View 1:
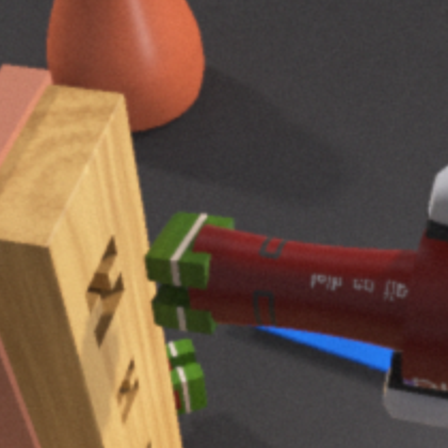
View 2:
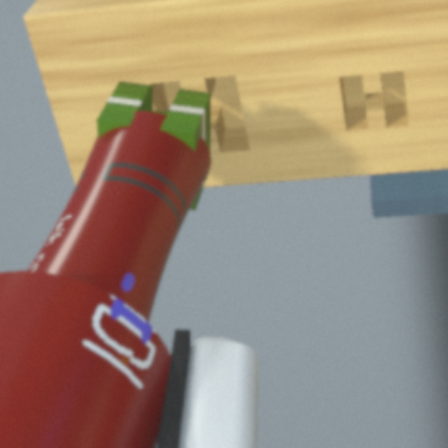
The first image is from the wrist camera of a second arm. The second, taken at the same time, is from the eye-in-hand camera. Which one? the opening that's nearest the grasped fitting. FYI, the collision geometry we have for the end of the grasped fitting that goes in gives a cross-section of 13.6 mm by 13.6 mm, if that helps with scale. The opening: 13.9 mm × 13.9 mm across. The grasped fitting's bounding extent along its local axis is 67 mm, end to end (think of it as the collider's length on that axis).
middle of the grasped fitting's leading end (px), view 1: (164, 268)
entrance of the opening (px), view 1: (105, 292)
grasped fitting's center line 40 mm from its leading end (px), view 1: (405, 301)
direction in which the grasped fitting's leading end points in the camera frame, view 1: [-0.94, -0.17, 0.29]
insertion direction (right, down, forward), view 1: [-0.97, -0.18, 0.19]
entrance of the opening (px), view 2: (200, 117)
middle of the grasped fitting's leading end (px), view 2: (167, 123)
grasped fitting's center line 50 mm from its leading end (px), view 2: (29, 421)
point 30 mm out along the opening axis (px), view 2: (163, 240)
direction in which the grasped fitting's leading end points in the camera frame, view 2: [0.18, -0.51, 0.84]
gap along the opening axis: 8.9 mm
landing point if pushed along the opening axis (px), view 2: (177, 93)
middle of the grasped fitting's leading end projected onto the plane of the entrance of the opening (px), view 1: (112, 260)

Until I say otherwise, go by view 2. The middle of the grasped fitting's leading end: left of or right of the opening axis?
left

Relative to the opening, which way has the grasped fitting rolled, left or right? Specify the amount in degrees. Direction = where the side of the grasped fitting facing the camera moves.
right, 12 degrees

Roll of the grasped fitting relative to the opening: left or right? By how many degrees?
right, 12 degrees

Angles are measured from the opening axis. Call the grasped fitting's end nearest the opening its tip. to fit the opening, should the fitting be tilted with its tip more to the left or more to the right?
left

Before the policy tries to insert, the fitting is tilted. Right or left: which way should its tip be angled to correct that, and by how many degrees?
Left, 3 degrees

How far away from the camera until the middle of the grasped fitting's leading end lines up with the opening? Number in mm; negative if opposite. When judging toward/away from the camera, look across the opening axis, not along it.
3.0

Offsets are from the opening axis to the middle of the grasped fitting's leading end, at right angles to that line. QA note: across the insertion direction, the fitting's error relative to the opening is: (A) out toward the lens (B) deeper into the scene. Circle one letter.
A

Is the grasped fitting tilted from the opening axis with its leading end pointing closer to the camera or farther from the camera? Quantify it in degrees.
closer, 5 degrees

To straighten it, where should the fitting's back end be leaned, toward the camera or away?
It should be leaned toward the camera.

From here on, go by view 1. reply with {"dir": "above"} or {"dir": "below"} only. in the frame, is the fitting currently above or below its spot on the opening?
{"dir": "above"}

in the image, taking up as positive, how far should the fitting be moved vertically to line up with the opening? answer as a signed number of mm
-5.4 mm
